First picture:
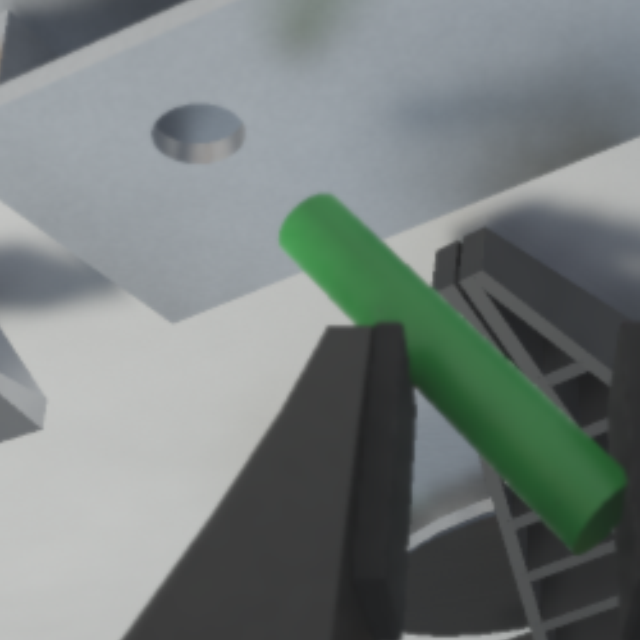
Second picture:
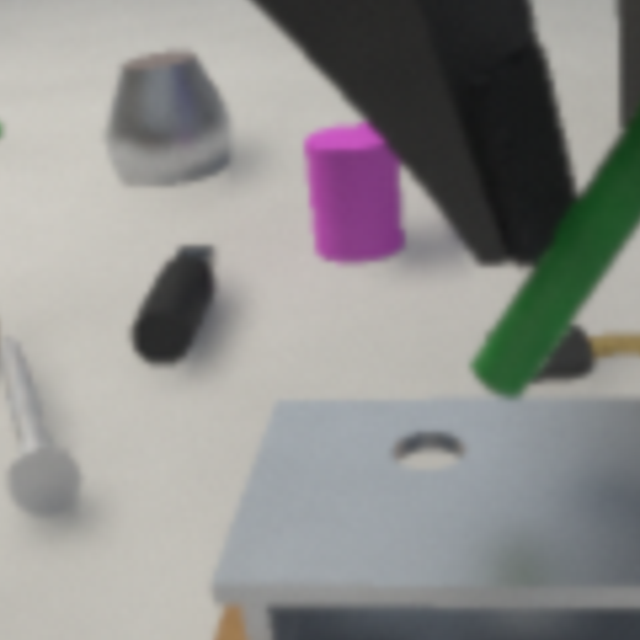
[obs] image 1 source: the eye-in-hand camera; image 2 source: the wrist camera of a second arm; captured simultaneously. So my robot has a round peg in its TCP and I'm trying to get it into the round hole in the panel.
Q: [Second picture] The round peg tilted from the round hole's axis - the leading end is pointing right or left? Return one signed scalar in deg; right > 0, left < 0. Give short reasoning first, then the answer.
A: Leading end at (498, 376)
30 mm back along its center line: (633, 175)
If it were straight, that would be at (490, 128)
The difference has a component of 138.2 px right
At about 9.5 px/mm, that's 138.2 / 9.5 = 14.5 mm
Its rear end leans asin(14.5 / 30) = 29° that way, so its leading end points left
Final answer: -29

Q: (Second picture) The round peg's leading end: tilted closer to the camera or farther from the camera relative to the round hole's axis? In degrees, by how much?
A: 10° farther

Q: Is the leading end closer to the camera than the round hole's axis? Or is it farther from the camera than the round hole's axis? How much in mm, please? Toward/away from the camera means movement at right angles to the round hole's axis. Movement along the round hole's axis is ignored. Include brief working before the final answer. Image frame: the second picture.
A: The second picture: leading end at (498, 376), round hole at (428, 450)
The first picture: leading end at (310, 223), round hole at (199, 134)
Let g be the gap along the axis, d the offset away from the second picture's camera, and s the offset to the right in the second picture
s ≈ 8.7 mm
In the second picture it looks 8.1 mm out along the axis: 0.86 g + 0.51 d - 0.02 s = 8.1
In the first picture it looks 8.9 mm out along the axis: 0.74 g - 0.54 d - 0.4 s = 8.9
Solving: g = 12.8 mm, d = -5.4 mm
Final answer: 5.4 mm closer
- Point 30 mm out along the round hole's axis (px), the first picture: (204, 398)
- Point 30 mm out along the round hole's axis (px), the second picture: (415, 226)
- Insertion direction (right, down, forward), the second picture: [0.06, 0.80, 0.60]
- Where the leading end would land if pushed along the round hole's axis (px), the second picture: (500, 469)
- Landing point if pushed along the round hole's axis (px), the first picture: (300, 126)
